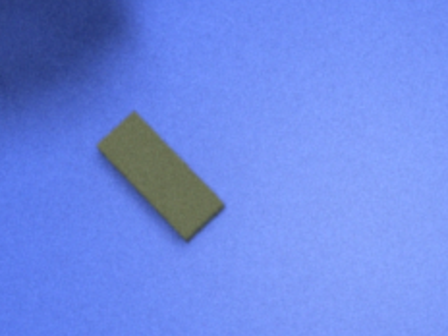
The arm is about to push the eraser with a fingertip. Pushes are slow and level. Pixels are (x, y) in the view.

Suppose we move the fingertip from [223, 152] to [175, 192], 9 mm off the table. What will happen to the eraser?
It slides, and turns clockwise by about 30° (seen from above).
